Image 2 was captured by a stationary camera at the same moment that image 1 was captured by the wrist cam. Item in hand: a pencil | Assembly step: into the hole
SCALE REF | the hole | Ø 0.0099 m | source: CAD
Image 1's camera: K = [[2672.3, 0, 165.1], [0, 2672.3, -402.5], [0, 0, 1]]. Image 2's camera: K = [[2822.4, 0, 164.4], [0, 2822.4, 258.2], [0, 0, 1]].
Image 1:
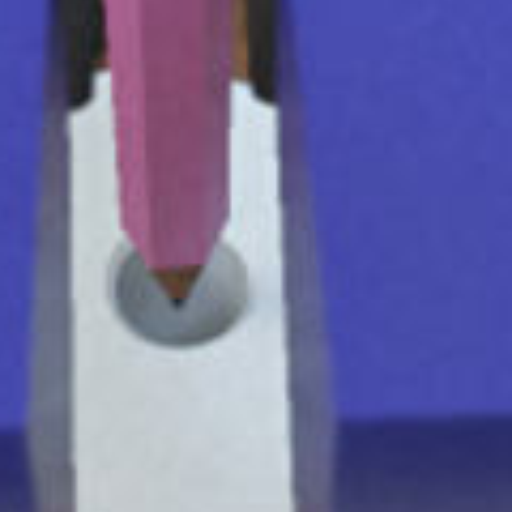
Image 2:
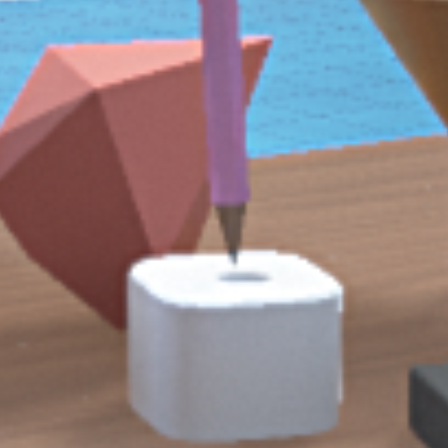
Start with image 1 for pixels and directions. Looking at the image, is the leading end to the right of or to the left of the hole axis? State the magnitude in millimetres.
0.5 mm left
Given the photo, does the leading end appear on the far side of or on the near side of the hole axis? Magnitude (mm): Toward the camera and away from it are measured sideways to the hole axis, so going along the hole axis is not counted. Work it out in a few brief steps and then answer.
Image 1: leading end at (177, 304), hole at (182, 280)
Image 2: leading end at (234, 266), hole at (244, 276)
Let g be the gap along the axis, d the offset away from image 1's camera, and s the offset to the right in image 1
s ≈ -0.5 mm
In image 1 it looks -1.6 mm out along the axis: 0.5 g + 0.86 d = -1.6
In image 2 it looks 2.0 mm out along the axis: 0.97 g - 0.15 d - 0.19 s = 2.0
Solving: g = 1.5 mm, d = -2.8 mm
Final answer: 2.8 mm to the near side
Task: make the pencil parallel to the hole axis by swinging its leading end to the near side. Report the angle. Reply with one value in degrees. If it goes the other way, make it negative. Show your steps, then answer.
If it were straight, the pencil would be seen about 30° from end-on
It's seen about 25° from end-on
Its rear end leans 30 - 25 = 5° to the near side, so its leading end points to the far side
Final answer: 5
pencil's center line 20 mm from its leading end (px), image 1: (173, 170)
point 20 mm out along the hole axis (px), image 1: (172, 126)
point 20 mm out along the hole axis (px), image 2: (245, 175)
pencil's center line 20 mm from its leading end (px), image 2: (228, 164)
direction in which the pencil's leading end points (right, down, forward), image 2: [0.06, 0.98, 0.20]
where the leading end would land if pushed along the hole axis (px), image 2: (234, 274)
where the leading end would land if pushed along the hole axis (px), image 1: (178, 315)
